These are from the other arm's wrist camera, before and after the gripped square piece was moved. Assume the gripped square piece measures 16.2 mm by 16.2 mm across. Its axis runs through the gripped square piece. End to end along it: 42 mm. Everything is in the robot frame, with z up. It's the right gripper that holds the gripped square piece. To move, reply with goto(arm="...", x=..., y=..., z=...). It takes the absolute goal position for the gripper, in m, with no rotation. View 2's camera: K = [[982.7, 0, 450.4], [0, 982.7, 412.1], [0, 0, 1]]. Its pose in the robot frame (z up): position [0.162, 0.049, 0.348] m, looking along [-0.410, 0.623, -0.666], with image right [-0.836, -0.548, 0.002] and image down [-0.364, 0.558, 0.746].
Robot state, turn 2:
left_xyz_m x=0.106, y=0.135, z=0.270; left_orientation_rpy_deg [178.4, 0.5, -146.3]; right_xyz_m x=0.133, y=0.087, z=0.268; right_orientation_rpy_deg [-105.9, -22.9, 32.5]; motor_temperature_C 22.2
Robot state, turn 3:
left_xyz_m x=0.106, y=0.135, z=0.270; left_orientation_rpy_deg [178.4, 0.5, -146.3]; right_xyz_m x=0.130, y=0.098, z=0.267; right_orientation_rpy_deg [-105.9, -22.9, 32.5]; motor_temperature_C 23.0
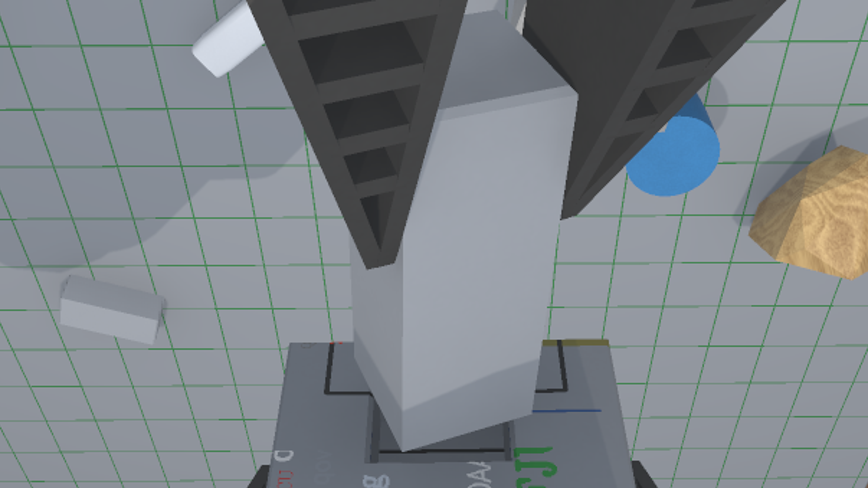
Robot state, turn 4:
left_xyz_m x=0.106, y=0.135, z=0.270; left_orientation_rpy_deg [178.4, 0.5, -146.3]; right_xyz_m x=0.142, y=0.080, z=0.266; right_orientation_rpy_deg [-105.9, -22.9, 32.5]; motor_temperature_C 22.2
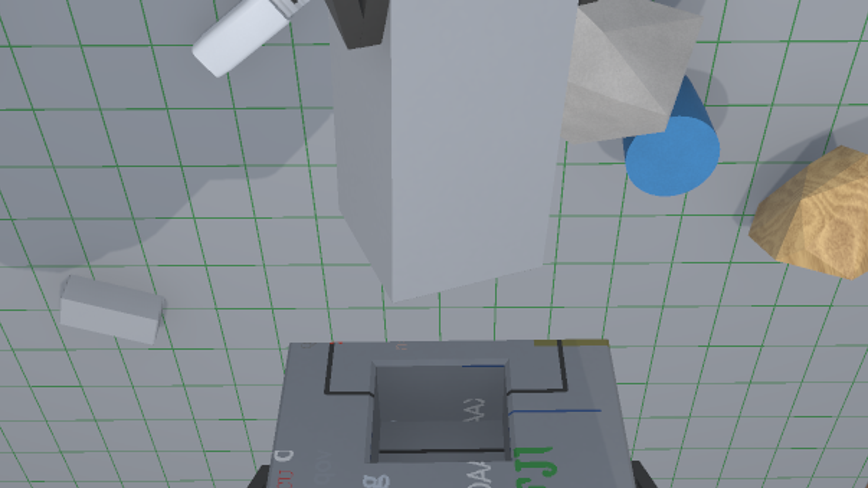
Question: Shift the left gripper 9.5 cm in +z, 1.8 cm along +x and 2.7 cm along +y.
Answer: goto(arm="left", x=0.124, y=0.162, z=0.365)
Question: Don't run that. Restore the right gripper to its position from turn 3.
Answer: goto(arm="right", x=0.130, y=0.098, z=0.267)
